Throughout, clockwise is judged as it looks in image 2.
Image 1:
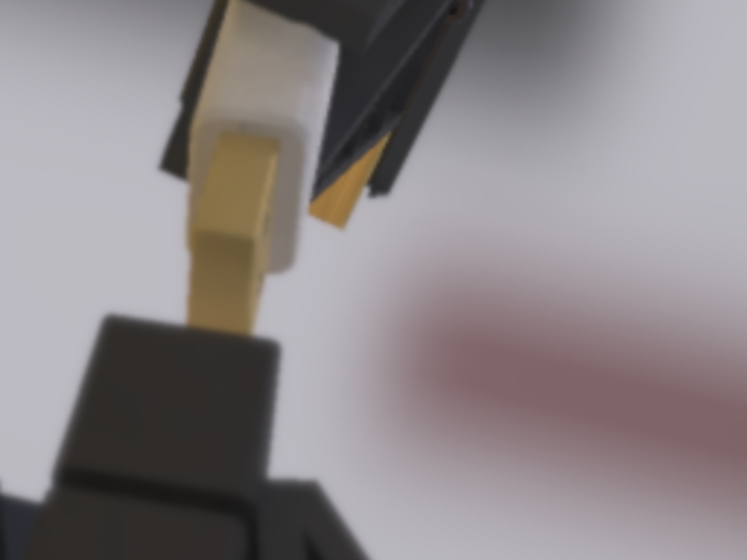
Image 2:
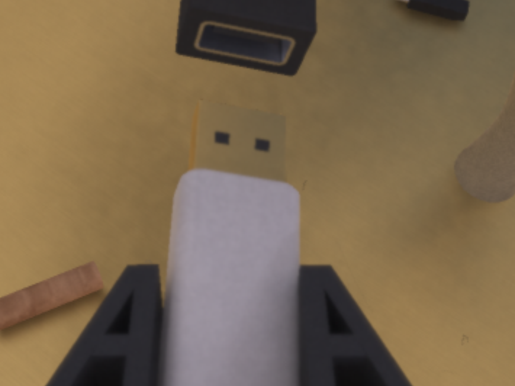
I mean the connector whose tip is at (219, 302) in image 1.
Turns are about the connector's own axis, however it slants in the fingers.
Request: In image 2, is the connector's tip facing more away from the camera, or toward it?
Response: Away
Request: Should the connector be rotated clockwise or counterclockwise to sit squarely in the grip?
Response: Counterclockwise
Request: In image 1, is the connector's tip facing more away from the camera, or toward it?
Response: Toward
